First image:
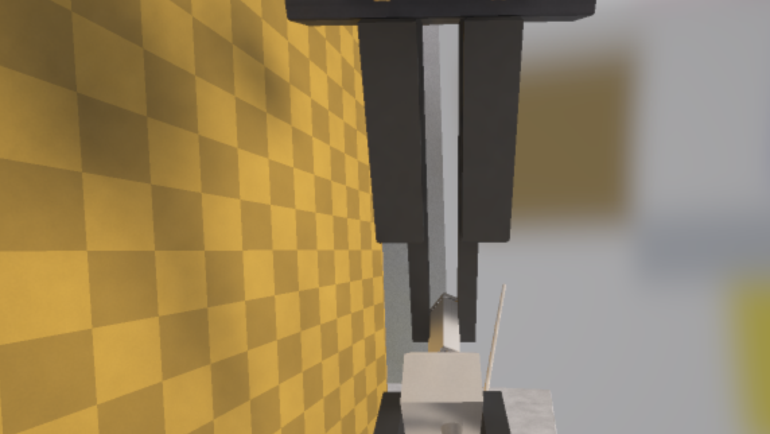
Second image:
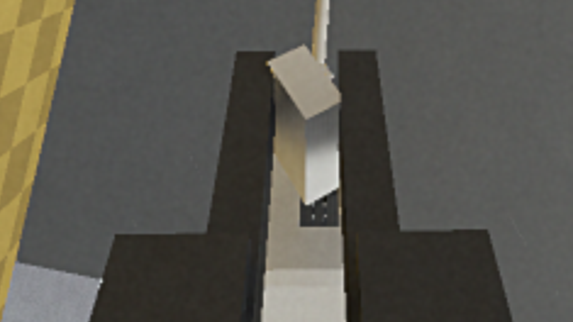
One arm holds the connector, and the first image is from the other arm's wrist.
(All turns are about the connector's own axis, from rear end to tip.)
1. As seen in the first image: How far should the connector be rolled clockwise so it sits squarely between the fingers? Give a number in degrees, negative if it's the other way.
-30
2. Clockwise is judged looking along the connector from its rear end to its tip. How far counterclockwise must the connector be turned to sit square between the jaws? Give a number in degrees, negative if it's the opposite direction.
-30
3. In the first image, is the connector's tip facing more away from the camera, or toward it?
toward
